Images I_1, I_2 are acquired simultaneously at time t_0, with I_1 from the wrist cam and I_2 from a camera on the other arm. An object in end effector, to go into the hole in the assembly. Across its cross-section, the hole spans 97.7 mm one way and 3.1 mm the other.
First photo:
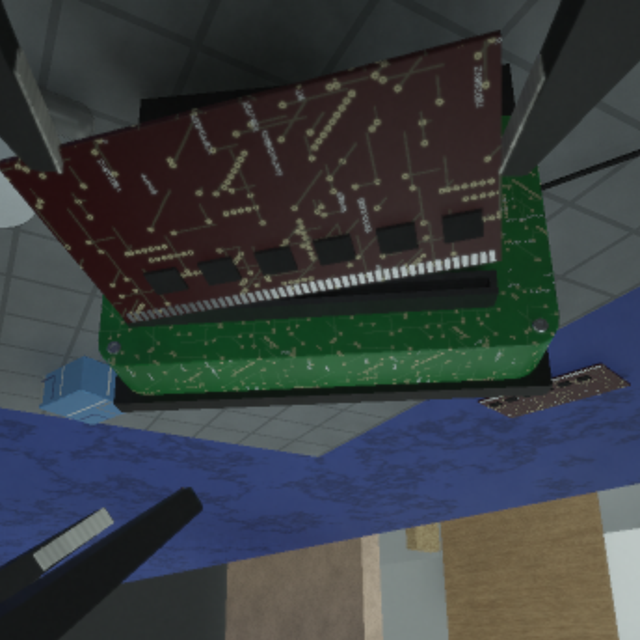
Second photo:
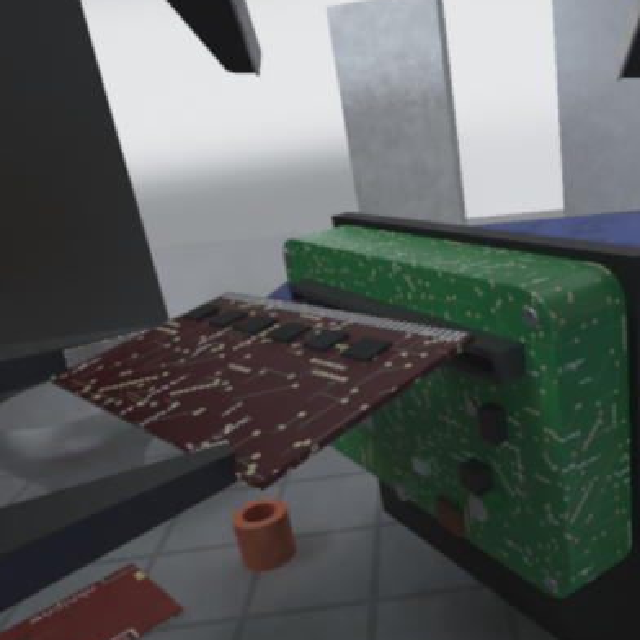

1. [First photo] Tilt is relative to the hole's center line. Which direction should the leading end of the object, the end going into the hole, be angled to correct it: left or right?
left

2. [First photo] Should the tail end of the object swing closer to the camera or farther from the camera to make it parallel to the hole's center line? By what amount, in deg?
closer, 10°

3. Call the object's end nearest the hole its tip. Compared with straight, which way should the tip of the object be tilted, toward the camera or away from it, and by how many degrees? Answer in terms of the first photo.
Away from the camera, 10°

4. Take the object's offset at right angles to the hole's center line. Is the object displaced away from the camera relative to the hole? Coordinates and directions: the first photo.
No

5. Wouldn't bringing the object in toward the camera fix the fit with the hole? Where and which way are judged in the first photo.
No
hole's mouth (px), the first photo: (303, 293)
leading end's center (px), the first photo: (299, 292)
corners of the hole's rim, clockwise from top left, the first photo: (132, 298), (485, 276), (486, 287), (131, 308)
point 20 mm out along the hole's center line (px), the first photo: (295, 248)
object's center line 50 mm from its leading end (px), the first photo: (227, 121)
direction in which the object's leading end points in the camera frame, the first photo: [0.29, 0.43, 0.86]
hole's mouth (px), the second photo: (372, 324)
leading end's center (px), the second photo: (330, 311)
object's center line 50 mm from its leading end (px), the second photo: (146, 413)
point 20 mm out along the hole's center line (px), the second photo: (302, 346)
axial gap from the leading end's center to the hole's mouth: 11.0 mm
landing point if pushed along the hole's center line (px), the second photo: (368, 299)
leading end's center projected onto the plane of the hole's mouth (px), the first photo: (303, 314)
